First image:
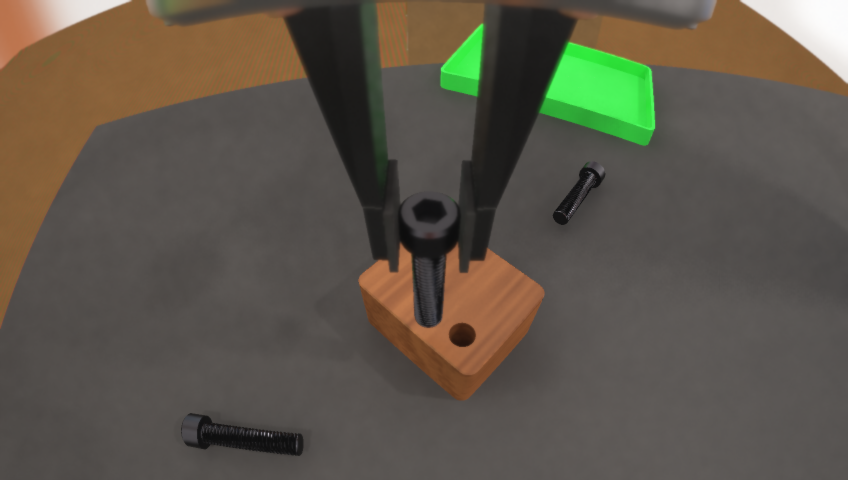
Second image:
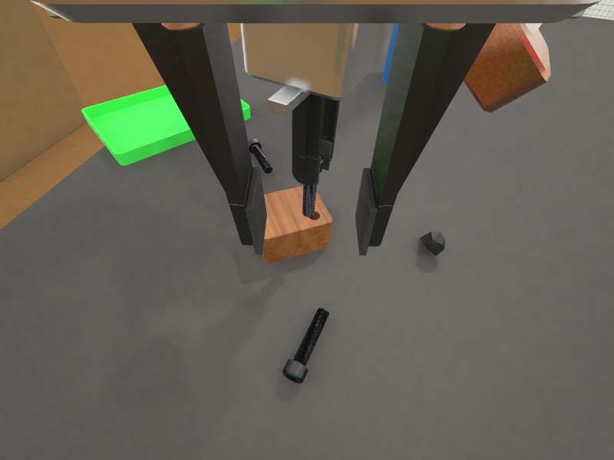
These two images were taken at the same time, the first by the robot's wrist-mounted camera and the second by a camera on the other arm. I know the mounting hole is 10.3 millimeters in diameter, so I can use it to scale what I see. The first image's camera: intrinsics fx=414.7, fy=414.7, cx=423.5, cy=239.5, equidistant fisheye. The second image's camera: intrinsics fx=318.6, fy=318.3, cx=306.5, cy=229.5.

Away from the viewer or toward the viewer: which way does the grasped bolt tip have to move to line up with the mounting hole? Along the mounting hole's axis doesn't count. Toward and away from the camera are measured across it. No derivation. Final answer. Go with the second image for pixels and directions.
away
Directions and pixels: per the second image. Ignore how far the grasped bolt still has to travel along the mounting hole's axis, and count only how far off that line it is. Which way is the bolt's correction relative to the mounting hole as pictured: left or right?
Right
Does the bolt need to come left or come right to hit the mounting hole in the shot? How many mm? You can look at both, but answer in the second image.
Right, 5.1 mm
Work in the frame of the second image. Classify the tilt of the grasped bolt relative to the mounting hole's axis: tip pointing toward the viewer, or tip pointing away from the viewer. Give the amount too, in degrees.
0.0°
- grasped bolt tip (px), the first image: [428, 315]
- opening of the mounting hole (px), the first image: [462, 334]
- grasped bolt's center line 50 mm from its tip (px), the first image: [429, 221]
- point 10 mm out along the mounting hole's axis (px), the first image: [464, 322]
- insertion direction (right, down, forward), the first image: [0.00, 0.62, 0.78]
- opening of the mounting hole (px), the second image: [314, 215]
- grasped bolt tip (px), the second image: [308, 213]
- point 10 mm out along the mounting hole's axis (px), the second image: [314, 207]
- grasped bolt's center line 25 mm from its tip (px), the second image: [309, 189]
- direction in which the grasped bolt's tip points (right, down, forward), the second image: [-0.04, 0.65, 0.76]
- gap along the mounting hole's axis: 14.8 mm
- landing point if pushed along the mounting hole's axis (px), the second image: [307, 225]
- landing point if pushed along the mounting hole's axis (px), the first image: [428, 334]
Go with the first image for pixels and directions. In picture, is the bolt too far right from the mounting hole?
No
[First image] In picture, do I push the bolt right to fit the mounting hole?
Yes
